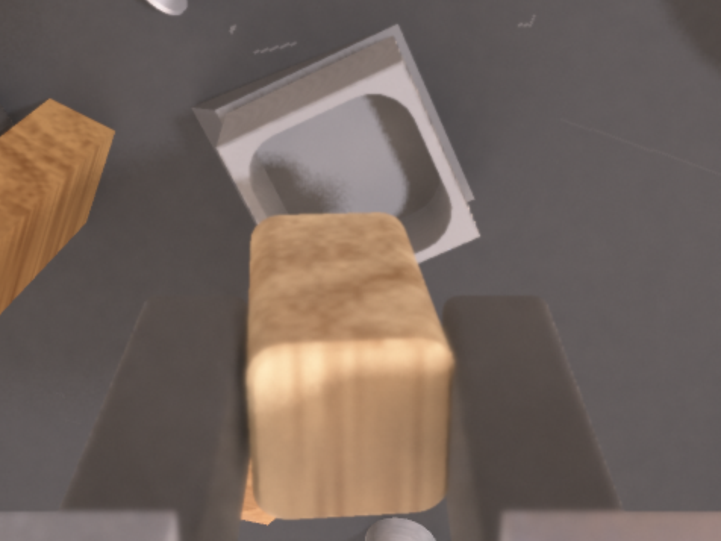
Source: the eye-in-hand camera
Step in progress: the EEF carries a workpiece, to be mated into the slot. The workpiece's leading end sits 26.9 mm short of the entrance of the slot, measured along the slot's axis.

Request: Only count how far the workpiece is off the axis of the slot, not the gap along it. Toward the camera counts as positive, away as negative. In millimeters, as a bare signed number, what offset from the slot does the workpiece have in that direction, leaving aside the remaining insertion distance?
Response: -4.6
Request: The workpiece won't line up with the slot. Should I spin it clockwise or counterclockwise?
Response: Spin it 25° counterclockwise.
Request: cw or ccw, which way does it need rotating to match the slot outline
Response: ccw
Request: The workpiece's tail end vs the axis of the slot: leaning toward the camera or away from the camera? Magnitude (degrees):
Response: 1° toward
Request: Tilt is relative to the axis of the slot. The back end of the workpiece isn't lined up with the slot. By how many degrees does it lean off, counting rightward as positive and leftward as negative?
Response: +3°
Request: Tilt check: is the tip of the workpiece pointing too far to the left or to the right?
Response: left
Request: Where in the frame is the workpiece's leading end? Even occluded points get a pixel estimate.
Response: x=329, y=283
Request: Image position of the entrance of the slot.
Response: x=351, y=194
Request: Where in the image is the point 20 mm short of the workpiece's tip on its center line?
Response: x=338, y=342
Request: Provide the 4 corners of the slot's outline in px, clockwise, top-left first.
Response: x=232, y=154, x=396, y=78, x=465, y=232, x=310, y=299
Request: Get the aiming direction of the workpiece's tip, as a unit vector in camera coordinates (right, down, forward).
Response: [-0.09, -0.40, 0.91]
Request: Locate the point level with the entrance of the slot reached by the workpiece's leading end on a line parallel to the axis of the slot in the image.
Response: x=327, y=219
